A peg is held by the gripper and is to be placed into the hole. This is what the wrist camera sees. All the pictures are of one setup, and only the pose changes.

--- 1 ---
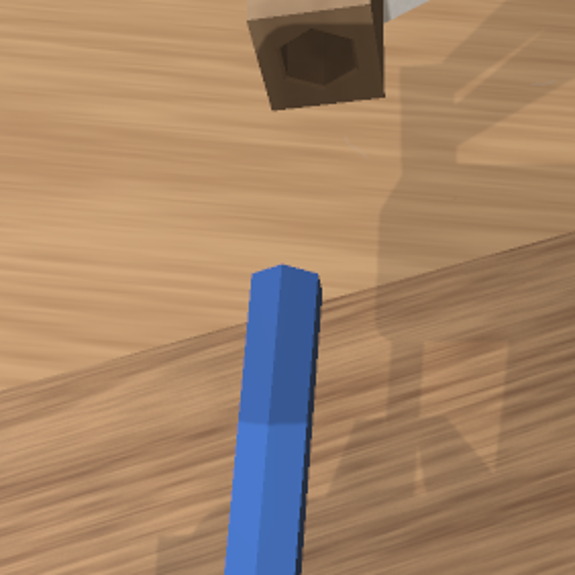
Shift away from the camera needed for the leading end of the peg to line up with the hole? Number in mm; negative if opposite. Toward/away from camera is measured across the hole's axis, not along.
-7
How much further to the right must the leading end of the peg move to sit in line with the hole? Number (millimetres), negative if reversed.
+3

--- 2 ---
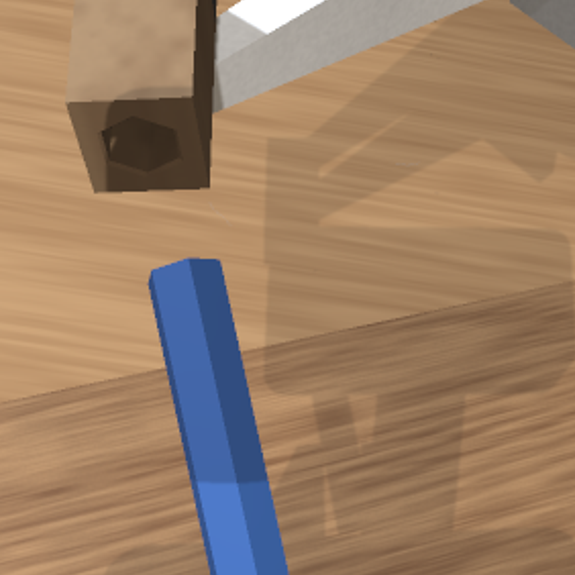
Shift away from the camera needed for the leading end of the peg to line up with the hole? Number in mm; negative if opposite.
-1
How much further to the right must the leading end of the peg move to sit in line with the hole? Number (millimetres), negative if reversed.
-5

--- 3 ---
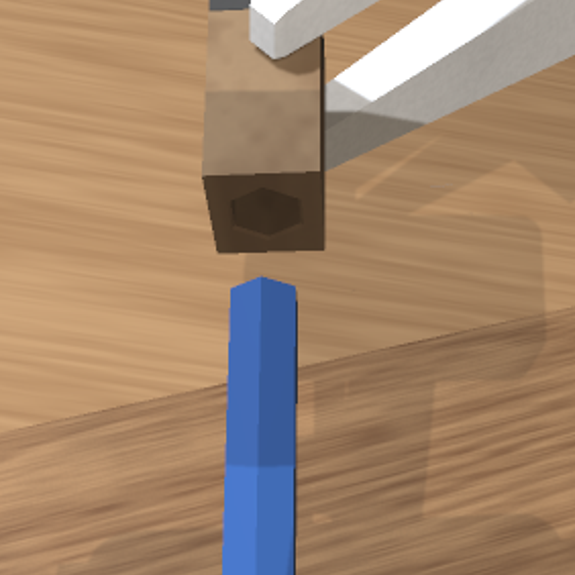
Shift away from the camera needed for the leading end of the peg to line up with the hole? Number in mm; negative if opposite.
0
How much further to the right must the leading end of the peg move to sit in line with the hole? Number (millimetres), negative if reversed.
0

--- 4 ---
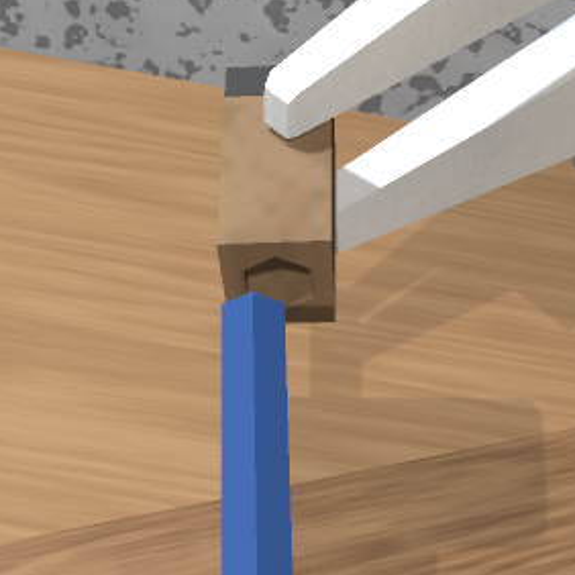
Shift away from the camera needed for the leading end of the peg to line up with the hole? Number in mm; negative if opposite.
+1
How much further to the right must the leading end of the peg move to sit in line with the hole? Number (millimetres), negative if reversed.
+3

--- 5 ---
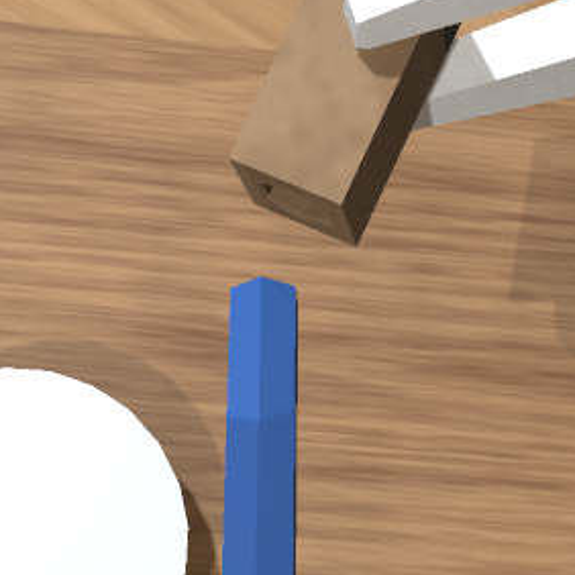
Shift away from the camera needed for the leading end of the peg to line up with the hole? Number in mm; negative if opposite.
-3
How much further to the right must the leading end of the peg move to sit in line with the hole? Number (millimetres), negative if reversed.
-1

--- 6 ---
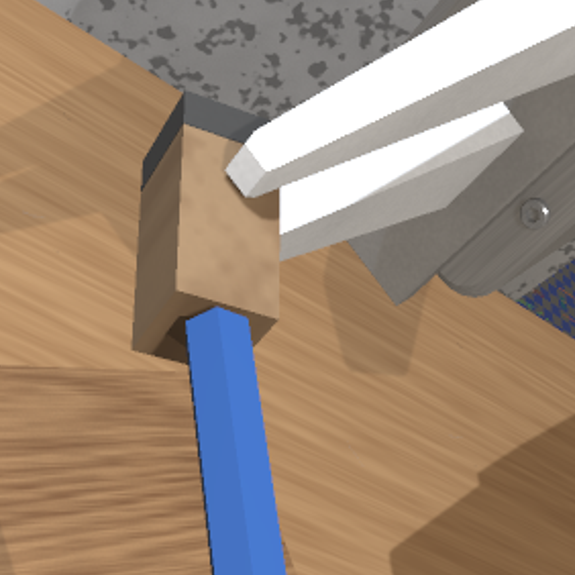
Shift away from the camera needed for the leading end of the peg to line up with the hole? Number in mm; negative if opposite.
+3
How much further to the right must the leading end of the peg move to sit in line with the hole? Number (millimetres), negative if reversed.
-1

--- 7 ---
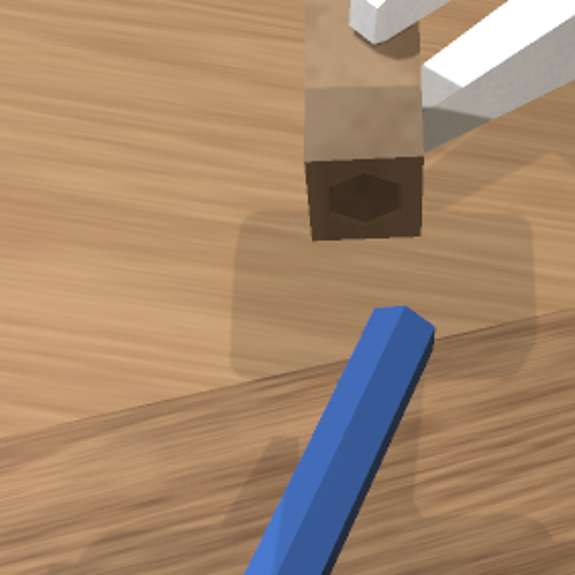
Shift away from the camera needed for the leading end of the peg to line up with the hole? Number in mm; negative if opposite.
-4
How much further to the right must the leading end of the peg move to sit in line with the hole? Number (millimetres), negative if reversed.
-4

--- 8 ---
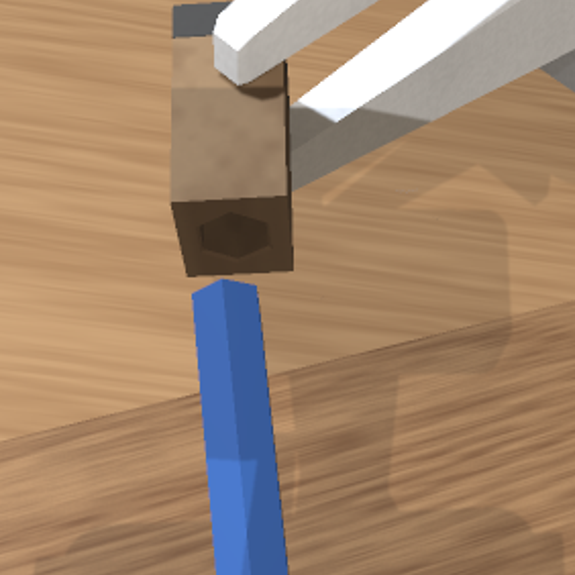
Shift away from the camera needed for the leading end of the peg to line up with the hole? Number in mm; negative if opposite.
+2
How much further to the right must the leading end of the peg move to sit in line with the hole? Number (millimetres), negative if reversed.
+1
